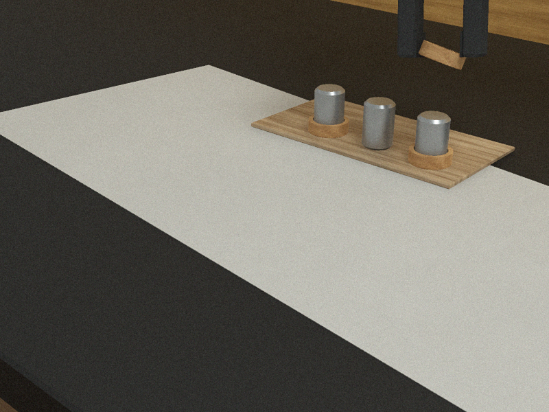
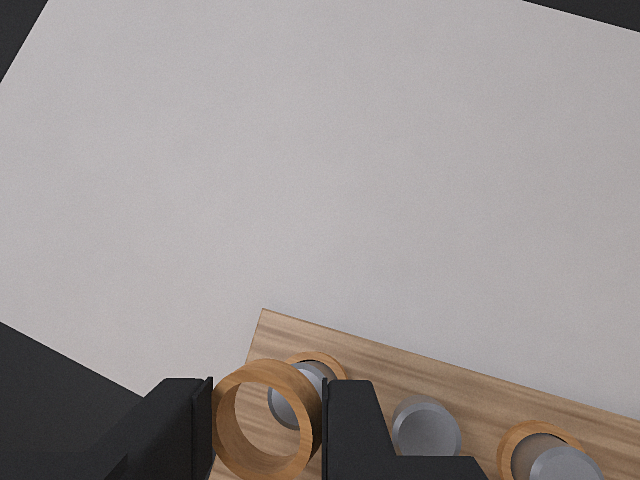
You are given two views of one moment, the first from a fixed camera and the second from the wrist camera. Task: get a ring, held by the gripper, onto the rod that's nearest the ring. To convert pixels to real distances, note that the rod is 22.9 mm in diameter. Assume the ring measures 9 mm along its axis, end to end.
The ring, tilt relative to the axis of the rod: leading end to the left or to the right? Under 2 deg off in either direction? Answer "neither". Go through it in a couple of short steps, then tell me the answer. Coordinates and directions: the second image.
Leading end at (273, 413)
10 mm back along its center line: (255, 429)
If it were straight, that would be at (264, 418)
The difference has a component of 8.9 px to the left
At about 3.83 px/mm, that's 8.9 / 3.83 = 2.3 mm
Its back end leans asin(2.3 / 10) = 13° that way, so its leading end points to the right
Final answer: right
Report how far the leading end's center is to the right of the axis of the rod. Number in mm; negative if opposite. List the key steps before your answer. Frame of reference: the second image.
Leading end at (273, 413), rod at (298, 396)
Gap along the axis ≈ 37.9 mm
Pushed straight on, it lands at (298, 399)
Its miss has a component of 0.2 px to the right
Scale that way ≈ 2.84 px/mm
Offset = 0.2 / 2.84 = 0.1 mm
Final answer: +0.1
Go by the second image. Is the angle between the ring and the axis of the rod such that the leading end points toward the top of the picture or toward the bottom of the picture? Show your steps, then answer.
Leading end at (273, 413)
10 mm back along its center line: (255, 429)
If it were straight, that would be at (264, 418)
The difference has a component of 11.8 px toward the bottom of the picture
At about 4.16 px/mm, that's 11.8 / 4.16 = 2.8 mm
Its back end leans asin(2.8 / 10) = 16° that way, so its leading end points toward the top of the picture
Final answer: up
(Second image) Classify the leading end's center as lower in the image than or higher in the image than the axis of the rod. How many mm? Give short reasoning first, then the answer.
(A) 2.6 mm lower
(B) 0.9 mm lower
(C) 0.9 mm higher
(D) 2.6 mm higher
Leading end at (273, 413), rod at (298, 396)
Gap along the axis ≈ 37.9 mm
Pushed straight on, it lands at (298, 399)
Its miss has a component of 2.8 px toward the bottom of the picture
Scale that way ≈ 3.01 px/mm
Offset = 2.8 / 3.01 = 0.9 mm
Final answer: B
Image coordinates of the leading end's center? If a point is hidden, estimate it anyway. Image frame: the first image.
(439, 61)
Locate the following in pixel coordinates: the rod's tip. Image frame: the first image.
(434, 115)
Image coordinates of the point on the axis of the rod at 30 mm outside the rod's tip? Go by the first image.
(438, 73)
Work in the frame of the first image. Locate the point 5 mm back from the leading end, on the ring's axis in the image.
(442, 54)
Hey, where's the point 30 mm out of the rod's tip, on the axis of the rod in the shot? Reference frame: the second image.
(279, 406)
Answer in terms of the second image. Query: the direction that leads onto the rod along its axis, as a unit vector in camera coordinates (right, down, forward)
[0.14, 0.21, 0.97]
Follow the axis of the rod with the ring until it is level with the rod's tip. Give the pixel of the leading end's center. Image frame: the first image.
(434, 115)
